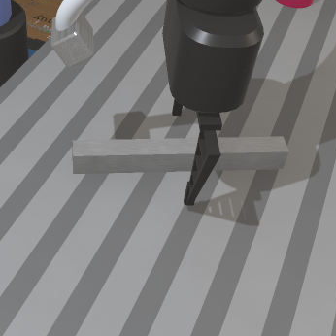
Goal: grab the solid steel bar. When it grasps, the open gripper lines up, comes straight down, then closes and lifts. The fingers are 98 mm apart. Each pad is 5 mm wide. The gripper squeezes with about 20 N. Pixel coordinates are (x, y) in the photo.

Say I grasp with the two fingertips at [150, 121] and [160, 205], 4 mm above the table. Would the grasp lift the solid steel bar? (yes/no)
yes
